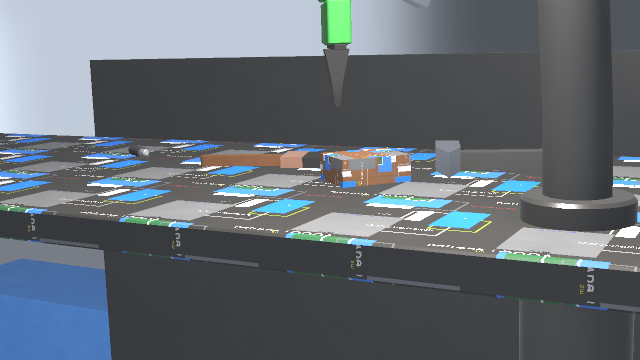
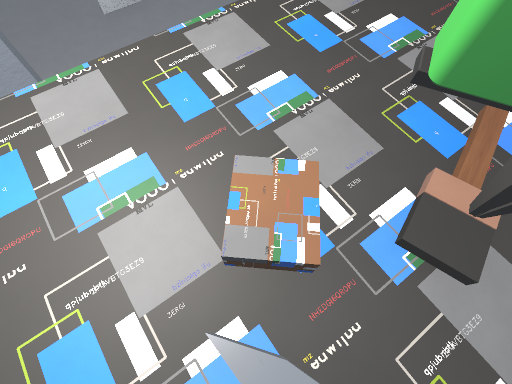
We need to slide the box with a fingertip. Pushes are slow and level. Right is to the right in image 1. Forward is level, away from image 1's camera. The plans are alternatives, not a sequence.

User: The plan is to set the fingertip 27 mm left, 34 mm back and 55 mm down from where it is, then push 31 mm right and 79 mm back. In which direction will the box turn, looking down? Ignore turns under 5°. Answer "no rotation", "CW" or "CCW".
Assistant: CCW

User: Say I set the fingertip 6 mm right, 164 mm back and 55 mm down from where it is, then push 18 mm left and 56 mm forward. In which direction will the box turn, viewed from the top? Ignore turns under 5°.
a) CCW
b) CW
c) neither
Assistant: b

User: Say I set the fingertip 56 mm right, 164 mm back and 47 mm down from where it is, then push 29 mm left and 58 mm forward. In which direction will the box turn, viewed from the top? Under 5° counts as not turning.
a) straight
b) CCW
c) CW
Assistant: a
